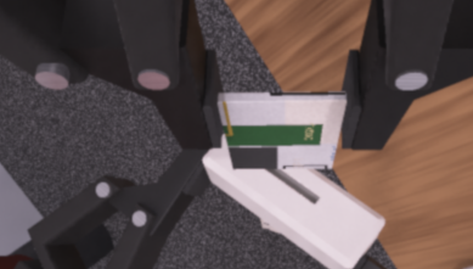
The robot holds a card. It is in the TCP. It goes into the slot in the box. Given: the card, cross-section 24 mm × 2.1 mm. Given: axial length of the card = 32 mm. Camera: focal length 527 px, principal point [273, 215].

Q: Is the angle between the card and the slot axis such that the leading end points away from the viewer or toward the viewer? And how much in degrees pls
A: 1° toward
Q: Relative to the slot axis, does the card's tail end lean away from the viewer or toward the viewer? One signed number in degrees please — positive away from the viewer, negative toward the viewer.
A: +1
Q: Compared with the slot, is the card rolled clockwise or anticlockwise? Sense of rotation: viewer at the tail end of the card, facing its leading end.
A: anticlockwise
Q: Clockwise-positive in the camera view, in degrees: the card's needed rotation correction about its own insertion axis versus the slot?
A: 38°
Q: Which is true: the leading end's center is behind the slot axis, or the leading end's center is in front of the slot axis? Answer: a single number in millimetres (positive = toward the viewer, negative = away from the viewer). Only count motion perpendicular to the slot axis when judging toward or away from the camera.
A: +4.0
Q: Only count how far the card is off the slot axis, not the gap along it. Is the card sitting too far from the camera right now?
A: No
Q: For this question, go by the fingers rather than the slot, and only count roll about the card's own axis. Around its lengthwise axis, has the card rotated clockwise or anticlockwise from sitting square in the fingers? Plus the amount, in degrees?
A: 1° anticlockwise
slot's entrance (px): [282, 175]
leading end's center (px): [282, 165]
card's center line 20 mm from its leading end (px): [282, 126]
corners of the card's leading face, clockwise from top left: [233, 161], [331, 160], [331, 168], [232, 169]
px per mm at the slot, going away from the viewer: 3.4
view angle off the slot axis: 22°
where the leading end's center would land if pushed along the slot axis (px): [283, 188]
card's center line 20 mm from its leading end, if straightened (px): [280, 127]
